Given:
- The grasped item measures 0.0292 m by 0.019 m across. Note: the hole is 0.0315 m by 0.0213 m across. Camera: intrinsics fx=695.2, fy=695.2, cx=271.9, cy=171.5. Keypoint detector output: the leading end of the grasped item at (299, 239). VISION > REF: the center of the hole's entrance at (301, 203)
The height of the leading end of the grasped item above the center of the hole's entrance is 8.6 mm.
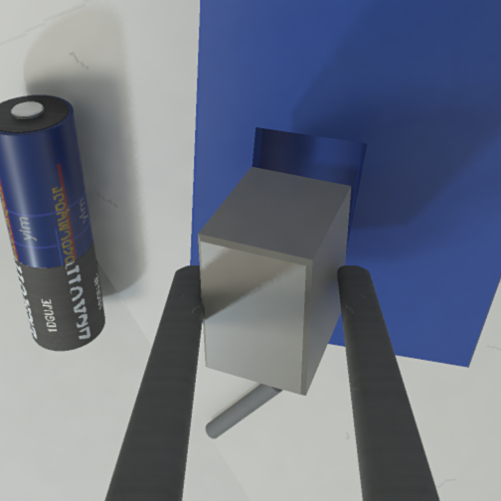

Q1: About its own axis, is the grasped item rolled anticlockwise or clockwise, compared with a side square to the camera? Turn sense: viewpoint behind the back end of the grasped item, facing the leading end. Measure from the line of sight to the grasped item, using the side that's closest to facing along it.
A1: Anticlockwise
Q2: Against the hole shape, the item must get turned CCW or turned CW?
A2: CW
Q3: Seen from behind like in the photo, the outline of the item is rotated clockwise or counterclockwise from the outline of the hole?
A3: counterclockwise
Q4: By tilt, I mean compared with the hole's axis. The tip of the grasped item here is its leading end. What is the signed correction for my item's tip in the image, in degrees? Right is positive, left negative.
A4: -13°
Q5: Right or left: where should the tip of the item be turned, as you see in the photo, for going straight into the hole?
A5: left
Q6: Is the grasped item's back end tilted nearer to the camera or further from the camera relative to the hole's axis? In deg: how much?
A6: 0 degrees
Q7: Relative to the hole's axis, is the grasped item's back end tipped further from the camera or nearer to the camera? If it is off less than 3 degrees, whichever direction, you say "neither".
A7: neither
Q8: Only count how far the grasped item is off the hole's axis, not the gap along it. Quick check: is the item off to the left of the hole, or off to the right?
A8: It's off to the right.
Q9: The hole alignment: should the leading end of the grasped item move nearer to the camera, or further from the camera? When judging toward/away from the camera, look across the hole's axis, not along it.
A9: Nearer
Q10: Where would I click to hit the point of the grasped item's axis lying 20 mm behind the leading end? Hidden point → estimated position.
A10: (261, 304)
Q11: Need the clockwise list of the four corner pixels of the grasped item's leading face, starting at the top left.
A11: (256, 169), (347, 186), (338, 305), (257, 285)
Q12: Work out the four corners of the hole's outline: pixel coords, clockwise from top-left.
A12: (255, 127), (367, 143), (342, 271), (243, 255)
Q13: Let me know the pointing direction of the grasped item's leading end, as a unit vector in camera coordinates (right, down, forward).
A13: [0.35, -0.47, 0.81]
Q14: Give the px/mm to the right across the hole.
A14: 5.0
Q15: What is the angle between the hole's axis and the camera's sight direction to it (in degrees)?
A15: 35 degrees
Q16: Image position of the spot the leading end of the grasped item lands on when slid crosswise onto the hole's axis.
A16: (297, 228)
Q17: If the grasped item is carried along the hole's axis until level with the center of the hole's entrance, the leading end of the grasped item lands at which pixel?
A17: (303, 213)
